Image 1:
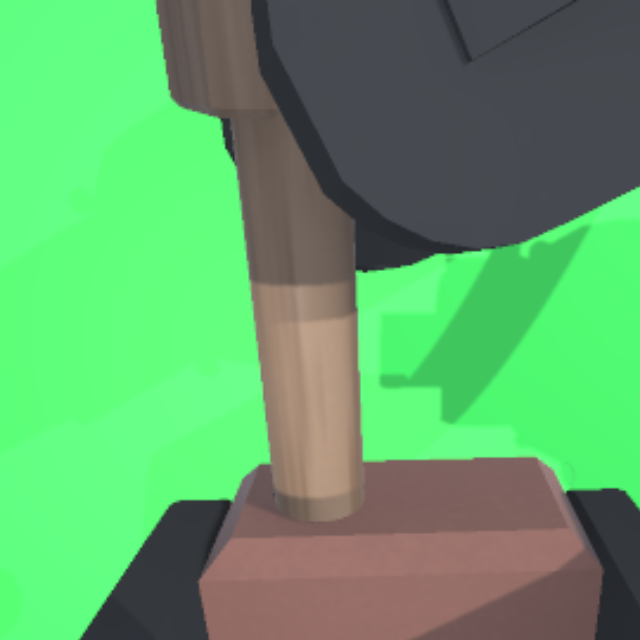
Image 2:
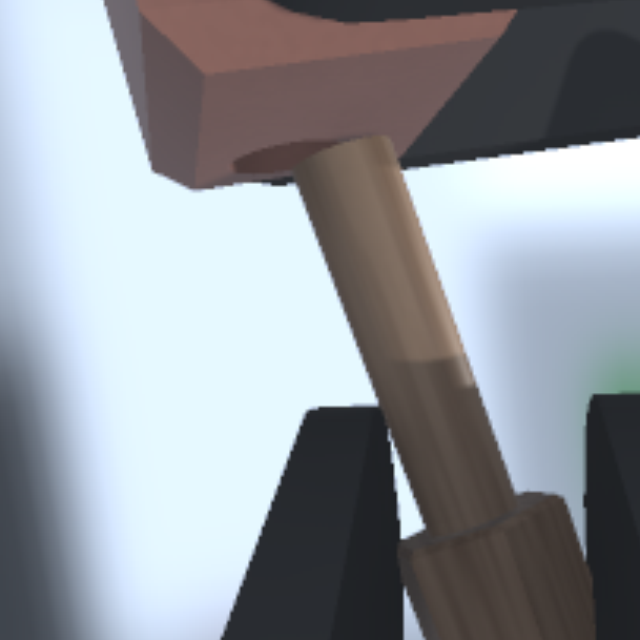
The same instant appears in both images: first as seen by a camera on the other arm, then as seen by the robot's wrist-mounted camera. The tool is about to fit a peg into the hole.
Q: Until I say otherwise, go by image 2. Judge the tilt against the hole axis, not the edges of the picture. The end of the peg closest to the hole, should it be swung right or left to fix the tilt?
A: It should be swung right.
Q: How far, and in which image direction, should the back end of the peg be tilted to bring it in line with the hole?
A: 6° to the left
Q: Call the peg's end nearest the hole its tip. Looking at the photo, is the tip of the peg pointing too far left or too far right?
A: It's pointing too far left.
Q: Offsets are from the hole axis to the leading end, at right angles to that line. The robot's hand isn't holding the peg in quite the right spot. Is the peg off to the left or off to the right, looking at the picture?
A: It's off to the right.
